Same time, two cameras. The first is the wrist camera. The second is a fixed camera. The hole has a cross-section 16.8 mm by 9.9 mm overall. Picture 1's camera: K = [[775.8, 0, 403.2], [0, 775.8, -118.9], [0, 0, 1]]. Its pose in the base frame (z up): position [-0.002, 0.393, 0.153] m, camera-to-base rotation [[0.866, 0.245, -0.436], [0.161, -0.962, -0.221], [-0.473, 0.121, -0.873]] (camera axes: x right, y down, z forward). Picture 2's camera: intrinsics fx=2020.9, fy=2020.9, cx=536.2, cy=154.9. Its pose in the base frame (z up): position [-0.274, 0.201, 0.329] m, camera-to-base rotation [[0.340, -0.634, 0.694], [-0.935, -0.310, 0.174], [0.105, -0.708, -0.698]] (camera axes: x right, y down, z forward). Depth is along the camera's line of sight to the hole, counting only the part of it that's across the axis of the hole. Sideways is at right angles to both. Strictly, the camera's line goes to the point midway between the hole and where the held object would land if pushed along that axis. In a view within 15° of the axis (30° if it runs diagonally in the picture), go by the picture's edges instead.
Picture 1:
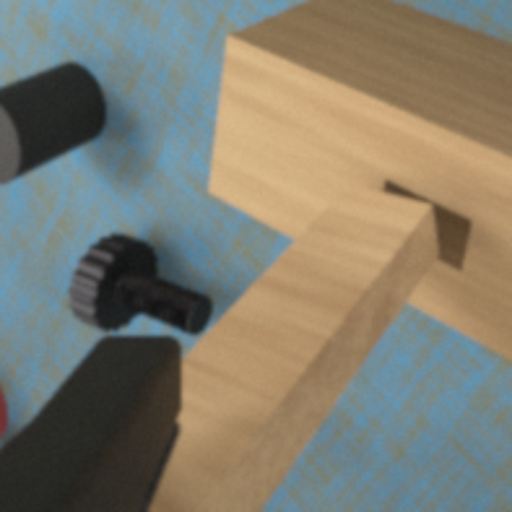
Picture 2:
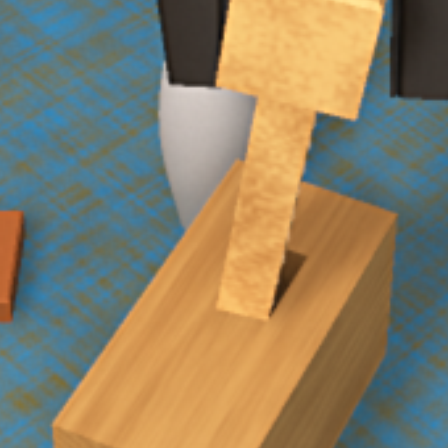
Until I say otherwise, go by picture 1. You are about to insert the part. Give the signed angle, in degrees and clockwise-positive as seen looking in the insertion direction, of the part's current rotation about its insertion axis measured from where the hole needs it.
-14°

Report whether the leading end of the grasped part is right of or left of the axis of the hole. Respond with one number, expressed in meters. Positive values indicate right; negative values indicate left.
-0.004

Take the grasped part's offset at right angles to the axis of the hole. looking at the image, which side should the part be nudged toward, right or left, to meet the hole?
right

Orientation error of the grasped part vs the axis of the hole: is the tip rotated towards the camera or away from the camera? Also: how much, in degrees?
7° towards

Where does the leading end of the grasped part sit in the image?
[392, 218]

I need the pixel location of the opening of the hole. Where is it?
[422, 224]

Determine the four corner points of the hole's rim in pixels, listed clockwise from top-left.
[385, 178], [472, 220], [461, 271], [376, 227]

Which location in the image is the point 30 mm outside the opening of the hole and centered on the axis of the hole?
[324, 334]

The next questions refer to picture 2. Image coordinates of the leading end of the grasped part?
[251, 280]

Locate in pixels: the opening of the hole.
[265, 277]

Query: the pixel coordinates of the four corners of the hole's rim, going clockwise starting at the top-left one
[260, 239], [308, 256], [270, 317], [221, 299]

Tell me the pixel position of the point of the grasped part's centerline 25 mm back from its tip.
[269, 193]

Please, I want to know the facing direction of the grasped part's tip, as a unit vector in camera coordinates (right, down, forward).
[-0.23, 0.66, 0.72]

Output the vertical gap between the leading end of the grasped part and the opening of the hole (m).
0.003

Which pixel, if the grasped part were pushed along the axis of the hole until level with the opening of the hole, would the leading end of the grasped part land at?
[251, 292]

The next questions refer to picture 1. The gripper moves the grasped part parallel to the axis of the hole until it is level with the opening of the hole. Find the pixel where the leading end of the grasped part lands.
[401, 209]
